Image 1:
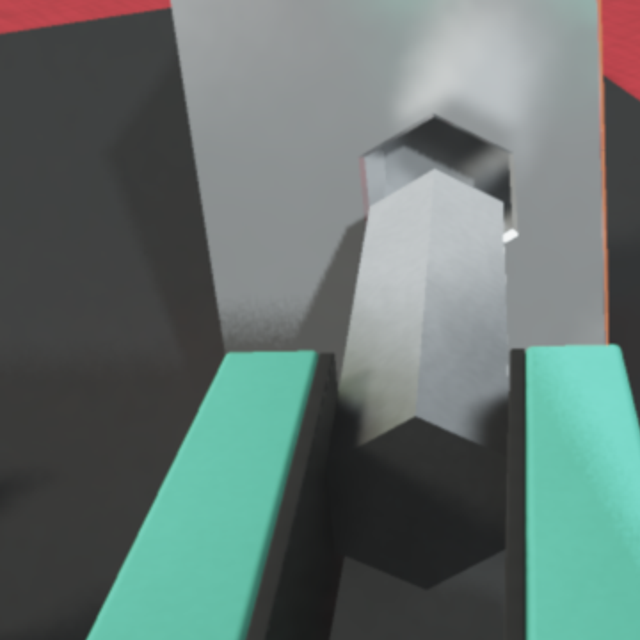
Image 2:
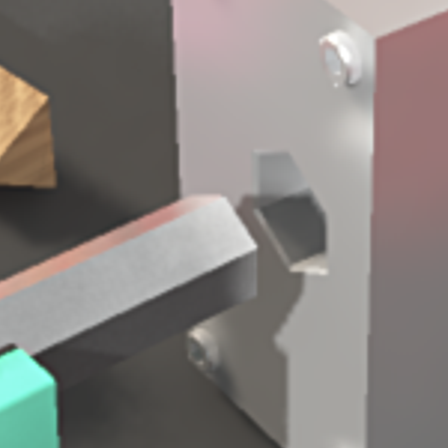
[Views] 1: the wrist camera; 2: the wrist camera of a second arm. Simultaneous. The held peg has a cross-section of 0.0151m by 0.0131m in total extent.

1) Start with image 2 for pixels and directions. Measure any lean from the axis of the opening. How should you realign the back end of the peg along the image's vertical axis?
Tilt it up

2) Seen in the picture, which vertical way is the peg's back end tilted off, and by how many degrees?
Down, 1.7°

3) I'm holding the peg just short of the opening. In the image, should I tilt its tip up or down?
Down

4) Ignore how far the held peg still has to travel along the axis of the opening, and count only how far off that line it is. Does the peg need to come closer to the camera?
No.

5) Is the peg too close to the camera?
Yes.

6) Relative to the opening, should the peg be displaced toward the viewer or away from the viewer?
Away from the viewer

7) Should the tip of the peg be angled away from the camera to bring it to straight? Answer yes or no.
no

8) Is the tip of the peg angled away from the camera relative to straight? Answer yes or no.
yes

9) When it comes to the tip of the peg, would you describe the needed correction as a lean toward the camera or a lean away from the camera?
Toward

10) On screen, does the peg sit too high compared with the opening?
No

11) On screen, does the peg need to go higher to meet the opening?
Yes
